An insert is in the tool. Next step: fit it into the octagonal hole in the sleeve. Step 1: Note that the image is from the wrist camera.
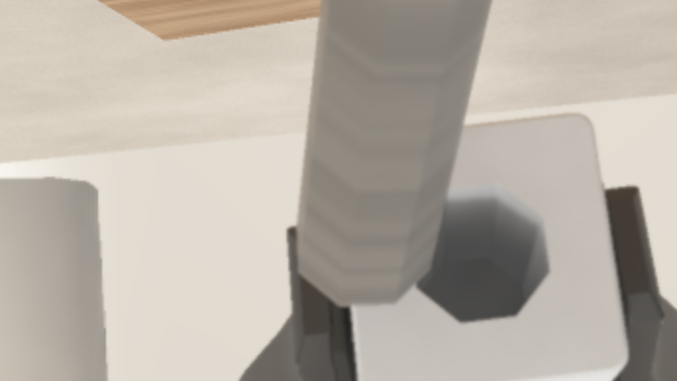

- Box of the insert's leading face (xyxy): [296, 190, 429, 305]
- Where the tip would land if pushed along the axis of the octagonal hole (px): x=366, y=262

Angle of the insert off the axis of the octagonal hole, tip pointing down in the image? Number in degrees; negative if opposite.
20

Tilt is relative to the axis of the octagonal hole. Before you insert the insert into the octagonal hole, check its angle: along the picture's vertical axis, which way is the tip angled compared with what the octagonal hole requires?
Down
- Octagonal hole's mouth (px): x=480, y=252
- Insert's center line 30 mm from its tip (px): x=397, y=44

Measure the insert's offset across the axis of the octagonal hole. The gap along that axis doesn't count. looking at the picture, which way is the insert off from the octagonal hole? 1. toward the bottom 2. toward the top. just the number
1

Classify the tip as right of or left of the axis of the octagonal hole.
Left

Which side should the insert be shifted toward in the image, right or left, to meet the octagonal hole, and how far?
Right, 11 mm

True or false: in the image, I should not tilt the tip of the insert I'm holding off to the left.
True

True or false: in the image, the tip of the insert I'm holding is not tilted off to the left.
False
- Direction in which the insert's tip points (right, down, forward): [-0.15, 0.65, 0.75]
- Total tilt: 21°
